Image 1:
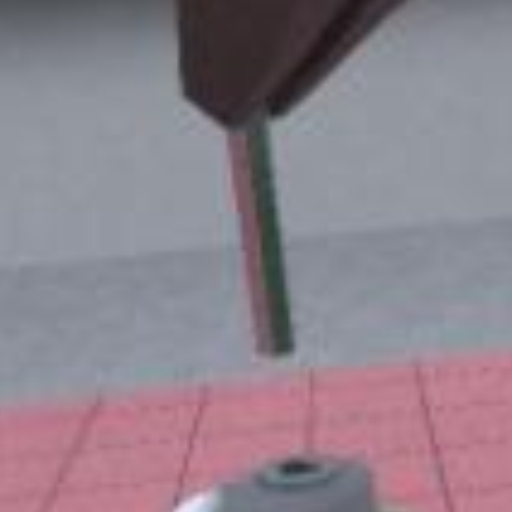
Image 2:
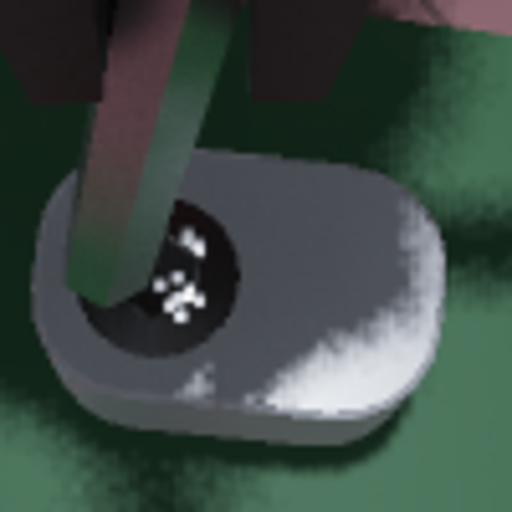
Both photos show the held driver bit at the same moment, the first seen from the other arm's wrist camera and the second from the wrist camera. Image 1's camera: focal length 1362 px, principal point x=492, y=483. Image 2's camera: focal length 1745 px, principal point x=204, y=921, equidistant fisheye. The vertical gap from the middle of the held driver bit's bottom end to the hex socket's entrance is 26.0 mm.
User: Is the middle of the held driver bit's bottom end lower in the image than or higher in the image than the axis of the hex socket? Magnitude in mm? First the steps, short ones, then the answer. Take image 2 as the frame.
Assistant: Tip at x=105, y=267, hex socket at x=156, y=274
Gap along the axis ≈ 26.0 mm
Pushed straight in, it lands at x=117, y=314
Its miss has a component of 39.0 px toward the bottom of the picture
Scale that way ≈ 8.34 px/mm
Offset = 39.0 / 8.34 = 4.7 mm
So: lower, 4.7 mm

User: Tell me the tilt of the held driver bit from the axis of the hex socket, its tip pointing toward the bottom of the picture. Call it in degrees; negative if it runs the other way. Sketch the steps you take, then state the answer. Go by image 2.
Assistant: Tip at x=105, y=267
50 mm back along its center line: x=158, y=55
If it were straight, that would be at x=68, y=125
The difference has a component of 71.8 px toward the top of the picture
At about 12.57 px/mm, that's 71.8 / 12.57 = 5.7 mm
Its top leans asin(5.7 / 50) = 7° that way, so its tip points toward the bottom of the picture
So: 7

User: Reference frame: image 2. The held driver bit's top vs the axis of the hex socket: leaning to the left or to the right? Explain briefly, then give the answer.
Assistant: Tip at x=105, y=267
50 mm back along its center line: x=158, y=55
If it were straight, that would be at x=68, y=125
The difference has a component of 89.2 px to the right
At about 13.71 px/mm, that's 89.2 / 13.71 = 6.5 mm
Its top leans asin(6.5 / 50) = 7° that way, so its tip points to the left
So: right

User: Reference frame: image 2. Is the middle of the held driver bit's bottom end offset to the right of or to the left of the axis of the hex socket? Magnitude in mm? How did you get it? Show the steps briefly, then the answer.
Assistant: Tip at x=105, y=267, hex socket at x=156, y=274
Gap along the axis ≈ 26.0 mm
Pushed straight in, it lands at x=117, y=314
Its miss has a component of 39.1 px to the left
Scale that way ≈ 8.69 px/mm
Offset = 39.1 / 8.69 = 4.5 mm
So: left, 4.5 mm
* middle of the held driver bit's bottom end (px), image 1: x=277, y=350
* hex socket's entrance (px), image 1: x=298, y=467
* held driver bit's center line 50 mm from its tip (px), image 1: x=247, y=128
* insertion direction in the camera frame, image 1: [0.08, 0.93, 0.36]
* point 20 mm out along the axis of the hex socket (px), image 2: x=152, y=235
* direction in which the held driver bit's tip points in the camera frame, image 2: [-0.13, -0.04, 0.99]
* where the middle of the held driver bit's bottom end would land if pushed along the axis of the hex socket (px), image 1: x=292, y=458

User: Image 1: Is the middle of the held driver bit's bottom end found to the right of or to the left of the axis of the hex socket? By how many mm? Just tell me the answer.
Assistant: left, 0.9 mm

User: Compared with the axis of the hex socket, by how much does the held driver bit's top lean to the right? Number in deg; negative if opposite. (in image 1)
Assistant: 1
